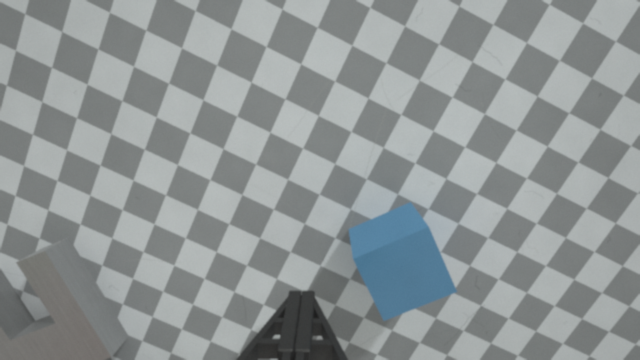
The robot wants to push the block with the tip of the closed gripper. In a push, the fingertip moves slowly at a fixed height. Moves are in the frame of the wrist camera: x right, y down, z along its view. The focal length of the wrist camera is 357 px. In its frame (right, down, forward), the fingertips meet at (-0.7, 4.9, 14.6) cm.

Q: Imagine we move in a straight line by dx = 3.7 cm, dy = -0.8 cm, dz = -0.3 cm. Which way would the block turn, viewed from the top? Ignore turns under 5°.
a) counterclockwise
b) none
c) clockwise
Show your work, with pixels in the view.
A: The push goes from (301, 298) to (394, 280).
In the view, it goes mostly right.
The center of mass is at (398, 257).
The push's line passes below the center of mass.
Pushing right, below the center of mass, turns it counterclockwise.
Answer: a

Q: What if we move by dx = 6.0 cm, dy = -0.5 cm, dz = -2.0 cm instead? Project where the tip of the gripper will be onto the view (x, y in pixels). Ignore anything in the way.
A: (469, 303)

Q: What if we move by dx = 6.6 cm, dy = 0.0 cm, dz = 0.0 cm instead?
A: (461, 298)
